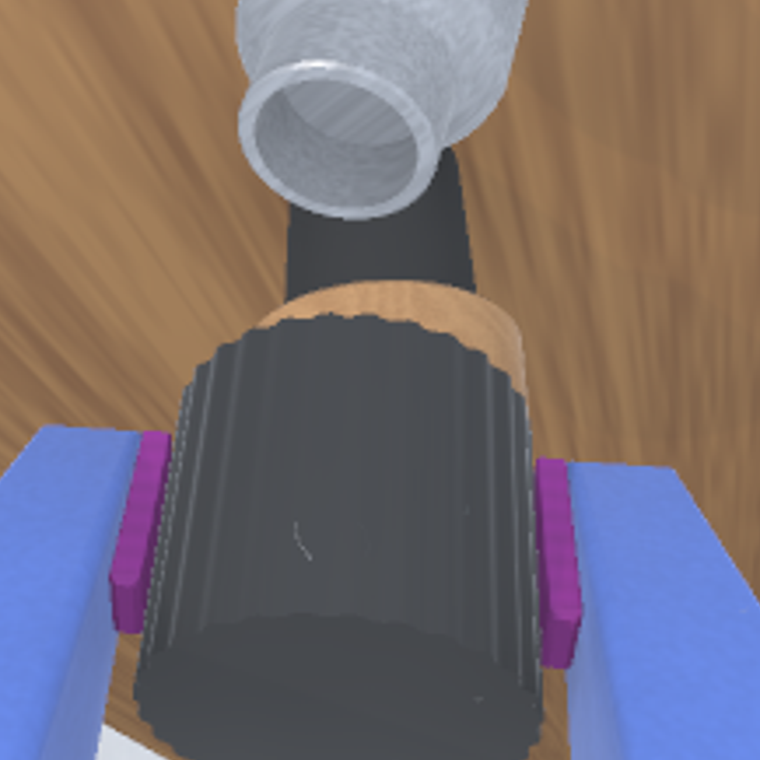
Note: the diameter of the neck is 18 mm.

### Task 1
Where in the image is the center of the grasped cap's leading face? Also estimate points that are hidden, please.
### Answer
[352, 430]
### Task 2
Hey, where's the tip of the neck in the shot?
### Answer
[334, 146]
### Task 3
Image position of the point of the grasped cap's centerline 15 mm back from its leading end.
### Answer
[341, 609]
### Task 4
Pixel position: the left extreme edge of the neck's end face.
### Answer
[237, 116]
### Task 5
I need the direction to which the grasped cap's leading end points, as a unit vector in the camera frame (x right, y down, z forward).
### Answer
[0.10, -0.75, 0.65]
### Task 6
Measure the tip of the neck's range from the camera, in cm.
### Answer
12.3 cm
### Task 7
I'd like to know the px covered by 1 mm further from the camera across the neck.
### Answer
8.4
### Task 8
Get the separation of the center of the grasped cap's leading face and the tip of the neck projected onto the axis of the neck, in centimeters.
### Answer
2.97
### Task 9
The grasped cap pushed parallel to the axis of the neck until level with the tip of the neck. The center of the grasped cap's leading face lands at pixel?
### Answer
[430, 162]
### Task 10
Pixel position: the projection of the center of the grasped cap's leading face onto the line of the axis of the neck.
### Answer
[242, 406]
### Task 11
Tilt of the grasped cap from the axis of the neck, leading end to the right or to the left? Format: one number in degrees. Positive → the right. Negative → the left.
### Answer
-9.8
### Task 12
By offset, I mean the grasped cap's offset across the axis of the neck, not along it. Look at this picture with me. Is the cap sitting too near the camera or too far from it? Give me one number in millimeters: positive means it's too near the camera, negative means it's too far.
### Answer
+1.5 mm
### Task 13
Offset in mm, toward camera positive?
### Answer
1.5 mm
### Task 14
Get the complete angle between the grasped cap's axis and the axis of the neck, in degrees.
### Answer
10.2
